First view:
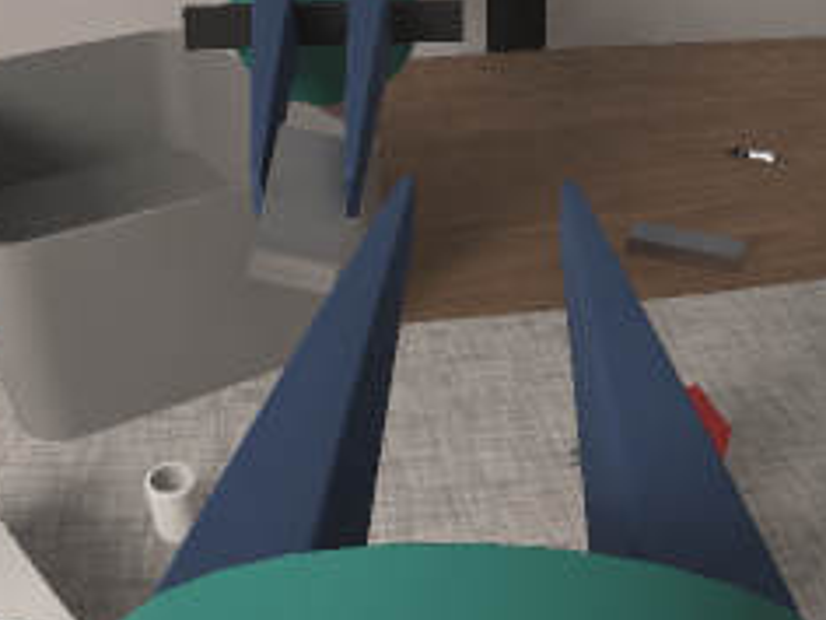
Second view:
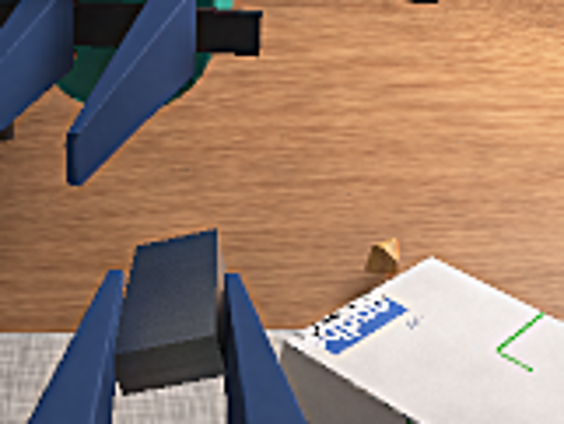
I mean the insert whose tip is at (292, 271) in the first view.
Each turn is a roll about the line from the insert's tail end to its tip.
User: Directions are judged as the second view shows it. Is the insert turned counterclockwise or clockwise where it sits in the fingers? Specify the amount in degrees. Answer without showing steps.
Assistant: counterclockwise, 15.8°

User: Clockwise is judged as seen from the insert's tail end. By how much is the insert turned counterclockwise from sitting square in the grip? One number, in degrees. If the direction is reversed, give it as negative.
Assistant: 15.8

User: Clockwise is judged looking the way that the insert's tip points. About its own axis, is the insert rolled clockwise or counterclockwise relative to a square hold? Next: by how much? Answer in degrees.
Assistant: counterclockwise, 15.8°

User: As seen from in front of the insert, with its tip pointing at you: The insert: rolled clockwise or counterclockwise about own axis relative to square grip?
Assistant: clockwise
